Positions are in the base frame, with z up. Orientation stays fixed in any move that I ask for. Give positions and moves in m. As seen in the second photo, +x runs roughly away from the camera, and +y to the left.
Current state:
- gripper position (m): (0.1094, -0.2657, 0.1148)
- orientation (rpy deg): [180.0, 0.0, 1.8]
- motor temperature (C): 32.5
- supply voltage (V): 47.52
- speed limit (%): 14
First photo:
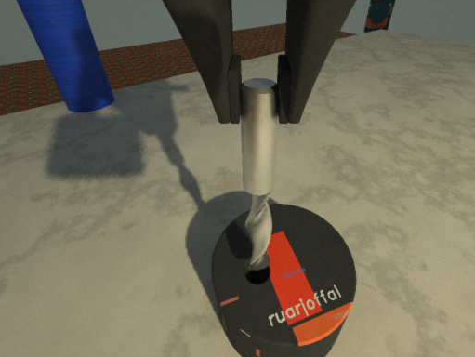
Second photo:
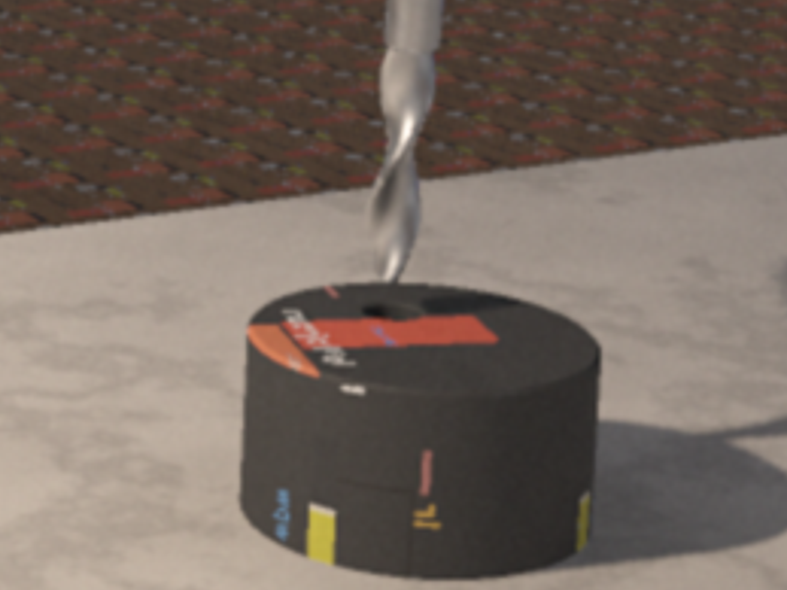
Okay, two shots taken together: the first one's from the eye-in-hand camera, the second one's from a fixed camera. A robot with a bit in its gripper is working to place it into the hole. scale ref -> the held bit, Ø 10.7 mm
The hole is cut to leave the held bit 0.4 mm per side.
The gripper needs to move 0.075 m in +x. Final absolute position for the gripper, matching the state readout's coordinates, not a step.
(0.1844, -0.2657, 0.1148)
